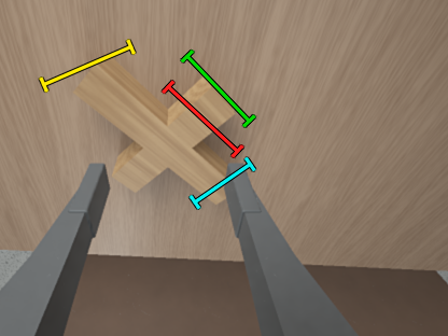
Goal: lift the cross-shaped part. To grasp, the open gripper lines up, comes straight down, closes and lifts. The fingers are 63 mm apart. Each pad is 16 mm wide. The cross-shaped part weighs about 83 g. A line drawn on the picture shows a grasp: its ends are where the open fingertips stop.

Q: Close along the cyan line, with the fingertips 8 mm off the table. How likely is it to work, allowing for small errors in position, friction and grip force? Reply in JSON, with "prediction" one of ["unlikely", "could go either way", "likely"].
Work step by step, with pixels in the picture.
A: Open fingertips: [194, 202] and [250, 164]
Way in: clear.
The fingers overlap it by 19 mm from their tips.
Width at the pads: 23 mm
Once gripped, the pads press on it head-on.
Weight: about 83 g
Center of mass: [168, 138], 67 mm horizontally from the middle of where it's gripped
The pads can hold that.
Answer: {"prediction": "likely"}
